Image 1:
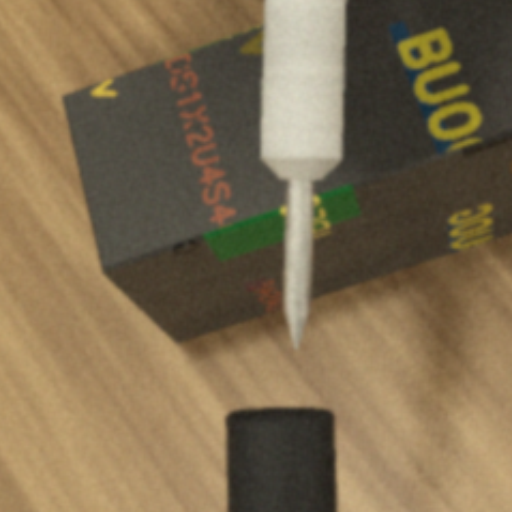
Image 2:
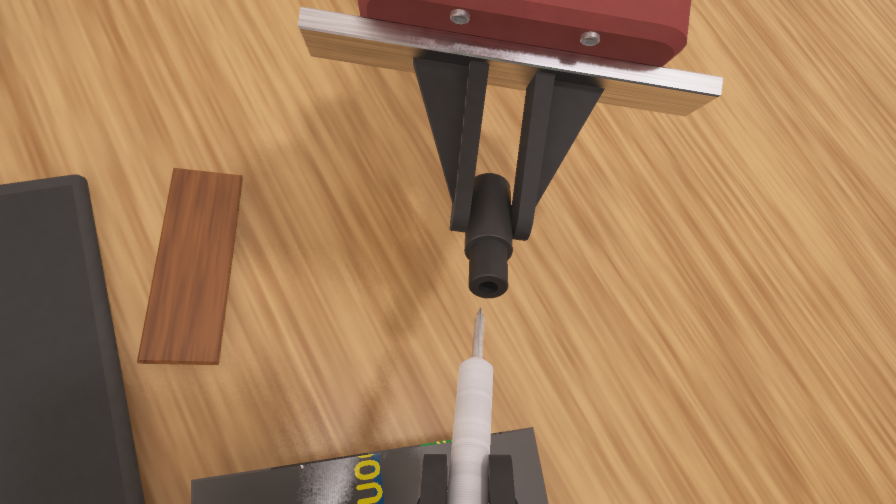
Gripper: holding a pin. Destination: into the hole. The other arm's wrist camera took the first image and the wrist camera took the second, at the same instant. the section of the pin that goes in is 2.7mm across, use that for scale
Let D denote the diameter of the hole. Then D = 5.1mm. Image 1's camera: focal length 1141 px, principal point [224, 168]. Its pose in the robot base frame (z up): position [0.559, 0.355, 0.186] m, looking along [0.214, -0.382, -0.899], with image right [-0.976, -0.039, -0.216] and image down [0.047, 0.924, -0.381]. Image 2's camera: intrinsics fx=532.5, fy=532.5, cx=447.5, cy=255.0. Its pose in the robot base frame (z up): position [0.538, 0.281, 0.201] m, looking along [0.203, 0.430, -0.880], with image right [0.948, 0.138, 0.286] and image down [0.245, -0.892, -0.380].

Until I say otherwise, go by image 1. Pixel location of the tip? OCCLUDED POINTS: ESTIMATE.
[296, 348]

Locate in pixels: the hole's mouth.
[279, 411]

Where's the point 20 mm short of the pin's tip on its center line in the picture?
[301, 143]

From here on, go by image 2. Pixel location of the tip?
[480, 308]

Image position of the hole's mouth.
[488, 287]

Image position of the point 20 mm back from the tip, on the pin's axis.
[475, 374]

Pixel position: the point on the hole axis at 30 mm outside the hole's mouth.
[487, 393]

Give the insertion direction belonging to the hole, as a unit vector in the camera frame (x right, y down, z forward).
[0.05, -0.75, 0.66]

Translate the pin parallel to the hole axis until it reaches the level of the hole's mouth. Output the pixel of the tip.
[480, 289]

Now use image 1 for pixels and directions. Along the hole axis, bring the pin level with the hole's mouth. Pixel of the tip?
[297, 409]

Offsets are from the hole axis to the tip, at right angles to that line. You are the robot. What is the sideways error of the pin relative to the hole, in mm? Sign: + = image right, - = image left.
+2 mm

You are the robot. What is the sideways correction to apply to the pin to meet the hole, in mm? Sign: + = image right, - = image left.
-2 mm

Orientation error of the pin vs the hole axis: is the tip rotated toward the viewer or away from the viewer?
Away

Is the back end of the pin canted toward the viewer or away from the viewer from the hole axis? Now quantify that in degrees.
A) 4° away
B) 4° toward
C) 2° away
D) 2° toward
B

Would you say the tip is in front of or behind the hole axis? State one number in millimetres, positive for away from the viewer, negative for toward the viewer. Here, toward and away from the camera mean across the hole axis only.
+1

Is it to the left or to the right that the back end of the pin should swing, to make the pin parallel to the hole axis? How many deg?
3° left

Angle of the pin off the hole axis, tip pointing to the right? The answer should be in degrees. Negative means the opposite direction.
-3

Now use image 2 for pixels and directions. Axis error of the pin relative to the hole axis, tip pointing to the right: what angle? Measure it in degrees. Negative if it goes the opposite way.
+2
